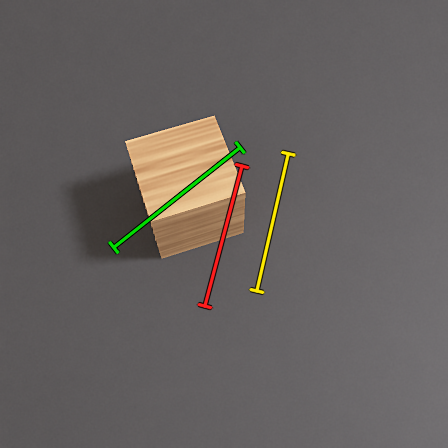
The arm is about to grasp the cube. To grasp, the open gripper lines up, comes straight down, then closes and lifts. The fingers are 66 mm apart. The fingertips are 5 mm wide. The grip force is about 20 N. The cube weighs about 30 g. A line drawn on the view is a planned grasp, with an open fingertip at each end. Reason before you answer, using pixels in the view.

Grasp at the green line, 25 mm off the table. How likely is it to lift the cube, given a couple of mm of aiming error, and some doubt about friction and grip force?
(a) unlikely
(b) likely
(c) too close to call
Open fingertips: [113, 247] and [240, 147]
Way in: clear.
The fingers overlap it by 12 mm from their tips.
Width at the pads: 42 mm
Once gripped, the pads press on it about 20° from head-on.
Weight: about 30 g
Center of mass: [187, 189], 4 mm horizontally from the middle of where it's gripped
The pads can hold that.
Answer: b
